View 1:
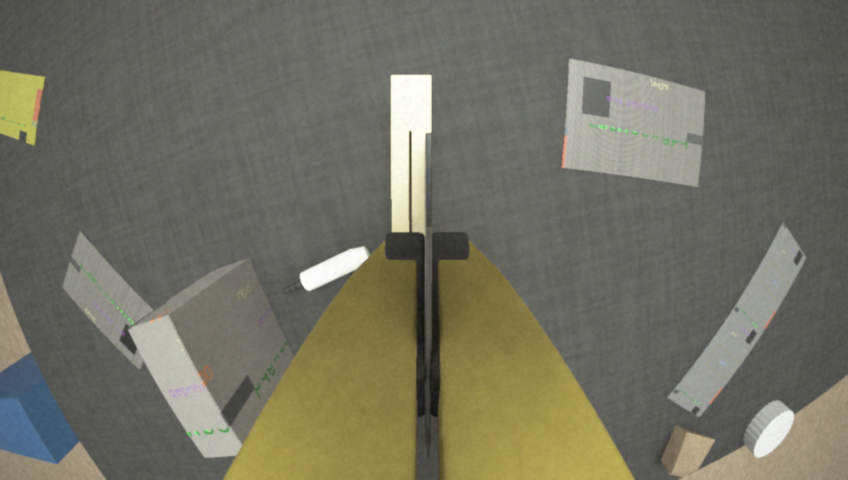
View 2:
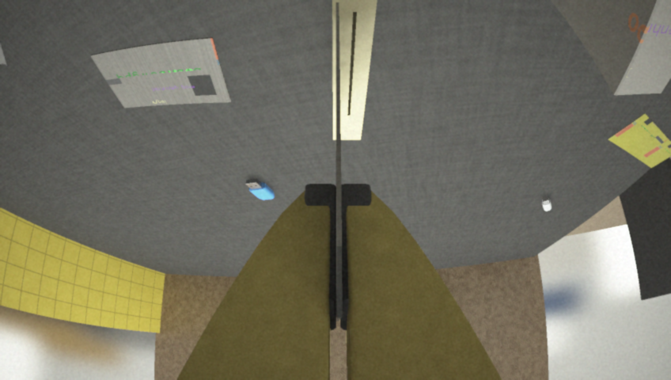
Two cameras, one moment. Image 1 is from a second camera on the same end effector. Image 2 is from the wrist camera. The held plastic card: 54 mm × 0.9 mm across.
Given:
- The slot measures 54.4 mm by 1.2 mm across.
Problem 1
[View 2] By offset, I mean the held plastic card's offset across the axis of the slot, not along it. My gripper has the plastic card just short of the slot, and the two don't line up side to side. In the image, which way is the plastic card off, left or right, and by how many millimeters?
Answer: Left, 5 mm

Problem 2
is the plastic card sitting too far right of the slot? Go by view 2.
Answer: no

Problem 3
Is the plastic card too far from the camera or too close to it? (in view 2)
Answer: Too close to the camera, by 4 mm.
